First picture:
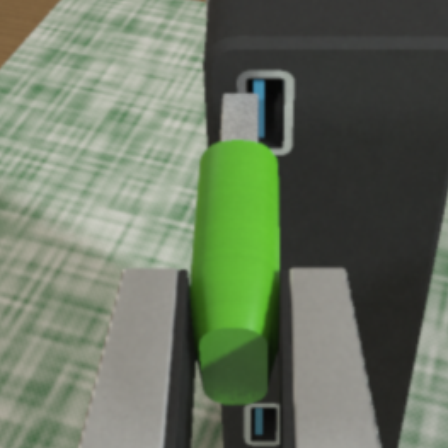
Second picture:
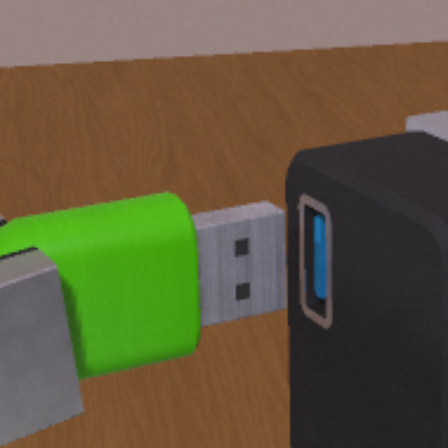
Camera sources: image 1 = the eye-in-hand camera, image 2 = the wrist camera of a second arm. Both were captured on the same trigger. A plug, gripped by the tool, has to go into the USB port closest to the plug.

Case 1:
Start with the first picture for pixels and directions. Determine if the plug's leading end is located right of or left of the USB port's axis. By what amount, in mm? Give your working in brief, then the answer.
Tip at (241, 127), USB port at (265, 114)
Gap along the axis ≈ 3.2 mm
Pushed straight in, it lands at (241, 112)
Its miss has a component of 23.6 px left
Scale that way ≈ 7.43 px/mm
Offset = 23.6 / 7.43 = 3.2 mm
So: left, 3.2 mm
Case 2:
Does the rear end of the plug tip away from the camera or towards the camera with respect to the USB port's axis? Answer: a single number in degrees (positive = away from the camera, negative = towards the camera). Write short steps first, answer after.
If it were straight, the plug would be seen about 42° from end-on
It's seen about 42° from end-on
Its rear end leans 42 - 42 = 0°
So: 0
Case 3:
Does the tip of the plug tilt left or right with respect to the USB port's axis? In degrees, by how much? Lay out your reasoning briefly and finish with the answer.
Tip at (241, 127)
30 mm back along its center line: (235, 316)
If it were straight, that would be at (235, 316)
The difference has a component of 0.0 px left
At about 9.43 px/mm, that's 0.0 / 9.43 = 0.0 mm
Its rear end leans asin(0.0 / 30) = 0° that way
So: 0°
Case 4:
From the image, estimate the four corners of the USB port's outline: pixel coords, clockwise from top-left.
(245, 77), (285, 77), (283, 149), (246, 149)
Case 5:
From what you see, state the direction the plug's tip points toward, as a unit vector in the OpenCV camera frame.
[0.00, -0.65, 0.76]
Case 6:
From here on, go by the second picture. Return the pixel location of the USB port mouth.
(315, 261)
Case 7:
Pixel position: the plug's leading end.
(277, 254)
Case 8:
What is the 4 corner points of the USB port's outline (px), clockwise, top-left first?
(303, 202), (326, 214), (327, 320), (305, 305)
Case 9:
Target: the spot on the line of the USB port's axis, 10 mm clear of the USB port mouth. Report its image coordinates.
(237, 277)
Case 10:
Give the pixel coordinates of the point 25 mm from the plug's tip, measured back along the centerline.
(72, 295)
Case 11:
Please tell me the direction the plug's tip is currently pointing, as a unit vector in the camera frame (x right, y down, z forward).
[0.89, -0.16, 0.43]
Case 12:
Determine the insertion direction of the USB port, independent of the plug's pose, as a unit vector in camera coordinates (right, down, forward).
[0.89, -0.16, 0.43]
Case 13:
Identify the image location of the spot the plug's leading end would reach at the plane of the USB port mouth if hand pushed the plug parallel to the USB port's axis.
(302, 249)
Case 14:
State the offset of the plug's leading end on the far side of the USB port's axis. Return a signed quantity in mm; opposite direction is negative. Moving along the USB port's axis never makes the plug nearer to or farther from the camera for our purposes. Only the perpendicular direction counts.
2.8
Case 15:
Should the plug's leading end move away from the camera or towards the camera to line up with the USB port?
towards
